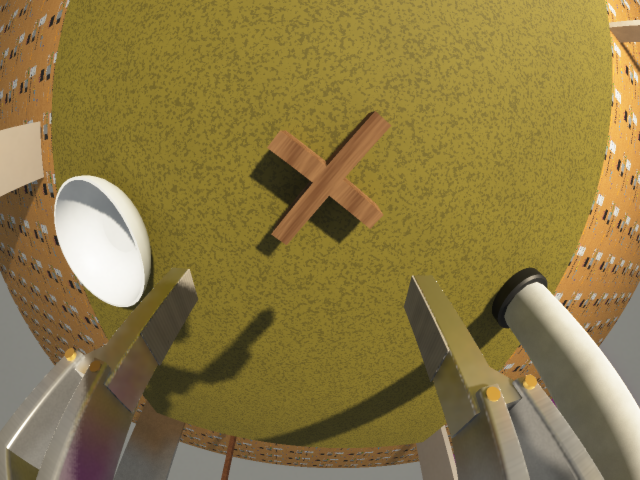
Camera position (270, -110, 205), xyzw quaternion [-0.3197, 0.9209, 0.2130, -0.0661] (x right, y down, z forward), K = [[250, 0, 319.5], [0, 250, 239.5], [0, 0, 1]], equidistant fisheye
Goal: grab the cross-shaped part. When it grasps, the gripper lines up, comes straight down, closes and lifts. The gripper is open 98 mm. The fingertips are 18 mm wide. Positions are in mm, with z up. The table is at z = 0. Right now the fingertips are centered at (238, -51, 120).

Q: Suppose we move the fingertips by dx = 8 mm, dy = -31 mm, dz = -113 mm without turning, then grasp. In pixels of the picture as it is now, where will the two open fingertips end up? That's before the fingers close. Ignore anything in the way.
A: (264, 173) and (385, 176)

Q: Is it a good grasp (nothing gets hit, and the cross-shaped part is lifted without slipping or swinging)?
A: Yes.

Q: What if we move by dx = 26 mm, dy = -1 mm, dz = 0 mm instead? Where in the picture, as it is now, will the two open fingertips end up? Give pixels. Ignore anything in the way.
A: (151, 251) and (368, 259)

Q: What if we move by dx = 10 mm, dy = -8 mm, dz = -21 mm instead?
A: (200, 241) and (393, 246)
